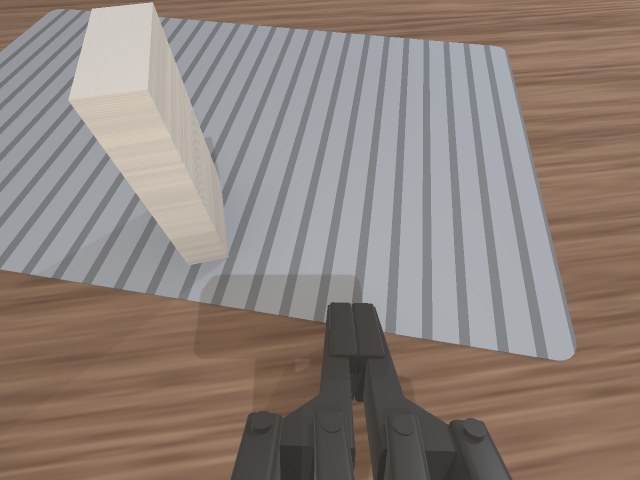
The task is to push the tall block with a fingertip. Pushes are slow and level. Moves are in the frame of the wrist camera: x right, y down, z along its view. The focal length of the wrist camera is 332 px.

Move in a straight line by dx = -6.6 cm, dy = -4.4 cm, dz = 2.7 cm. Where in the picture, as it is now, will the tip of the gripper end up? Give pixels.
[198, 210]

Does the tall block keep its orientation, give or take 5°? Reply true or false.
false
